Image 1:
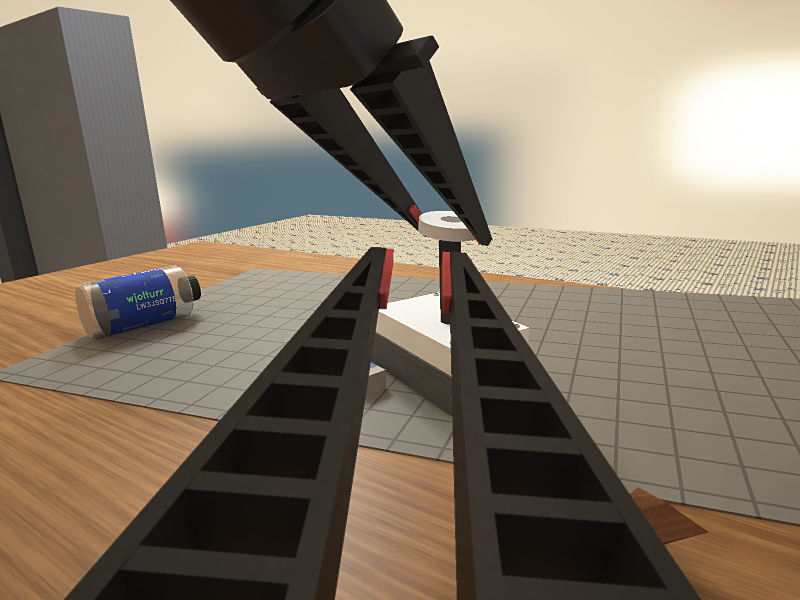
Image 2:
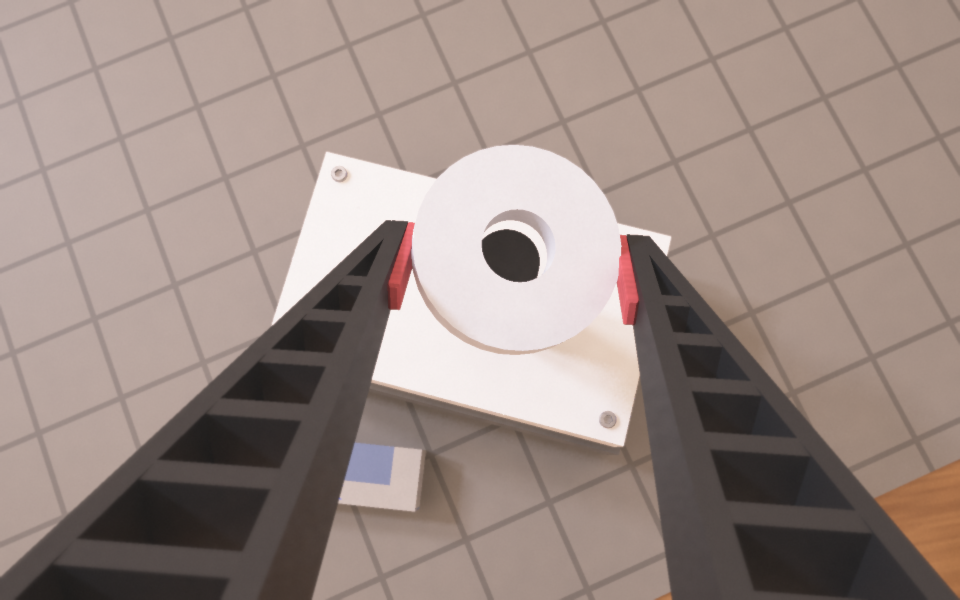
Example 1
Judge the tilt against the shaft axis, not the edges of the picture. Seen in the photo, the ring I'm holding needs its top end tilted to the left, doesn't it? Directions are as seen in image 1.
Yes

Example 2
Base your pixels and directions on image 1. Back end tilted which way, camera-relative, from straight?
Toward the camera.

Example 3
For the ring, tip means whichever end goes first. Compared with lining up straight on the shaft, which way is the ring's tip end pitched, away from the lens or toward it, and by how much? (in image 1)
Away from the lens, 6°

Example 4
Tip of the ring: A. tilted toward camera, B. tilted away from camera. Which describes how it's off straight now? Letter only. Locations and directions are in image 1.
B

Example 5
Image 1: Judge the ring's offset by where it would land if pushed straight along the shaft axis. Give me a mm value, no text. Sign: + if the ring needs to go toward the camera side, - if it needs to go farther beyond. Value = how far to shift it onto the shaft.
-1

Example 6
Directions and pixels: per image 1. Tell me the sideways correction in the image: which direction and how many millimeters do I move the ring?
Left, 1 mm
